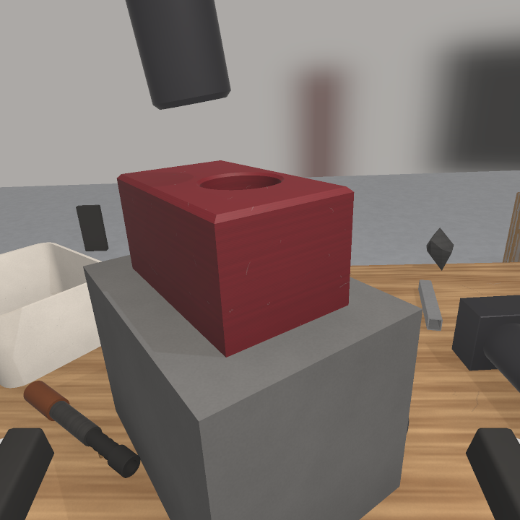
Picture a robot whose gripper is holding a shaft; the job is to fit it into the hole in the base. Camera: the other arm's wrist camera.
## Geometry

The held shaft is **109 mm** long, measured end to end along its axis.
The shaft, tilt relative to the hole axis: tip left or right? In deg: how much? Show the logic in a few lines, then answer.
Tip at (193, 103)
30 mm back along its center line: (172, 10)
If it were straight, that would be at (184, 9)
The difference has a component of 11.7 px left
At about 2.97 px/mm, that's 11.7 / 2.97 = 3.9 mm
Its upper end leans asin(3.9 / 30) = 7° that way, so its tip points right
So: right, 7°
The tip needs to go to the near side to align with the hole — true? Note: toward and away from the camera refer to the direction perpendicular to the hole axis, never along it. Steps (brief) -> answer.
Tip at (193, 103), hole at (240, 180)
Gap along the axis ≈ 28.2 mm
Pushed straight in, it lands at (200, 179)
Its miss has a component of 3.0 px to the far side
Scale that way ≈ 0.5 px/mm
Offset = 3.0 / 0.5 = 6.0 mm
So: yes
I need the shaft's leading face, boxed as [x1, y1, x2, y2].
[159, 97, 226, 109]
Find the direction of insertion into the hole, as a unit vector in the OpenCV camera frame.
[0.04, 0.92, 0.38]
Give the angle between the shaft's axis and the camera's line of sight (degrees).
89°
